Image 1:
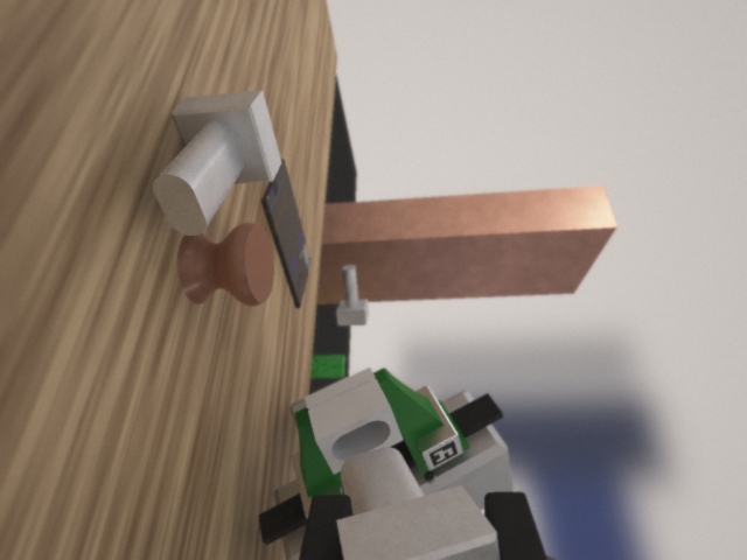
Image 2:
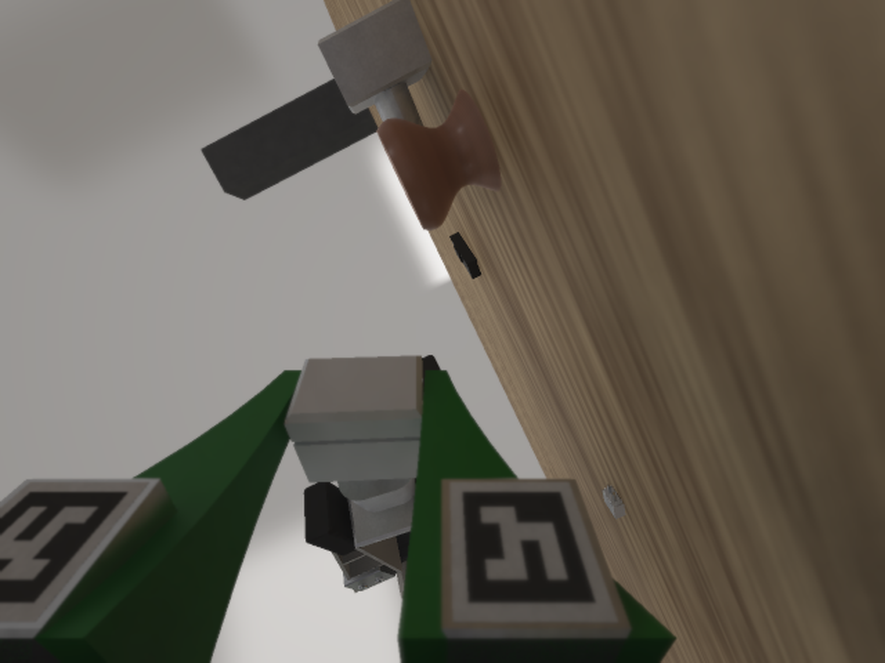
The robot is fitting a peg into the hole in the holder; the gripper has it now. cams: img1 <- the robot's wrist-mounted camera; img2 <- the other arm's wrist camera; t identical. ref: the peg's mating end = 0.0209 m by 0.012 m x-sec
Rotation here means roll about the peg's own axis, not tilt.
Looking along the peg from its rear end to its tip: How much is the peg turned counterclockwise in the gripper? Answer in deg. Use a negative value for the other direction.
5
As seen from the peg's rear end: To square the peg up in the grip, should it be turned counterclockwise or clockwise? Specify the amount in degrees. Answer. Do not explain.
5° clockwise
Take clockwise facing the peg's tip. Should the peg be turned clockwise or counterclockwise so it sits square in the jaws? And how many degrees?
5° counterclockwise
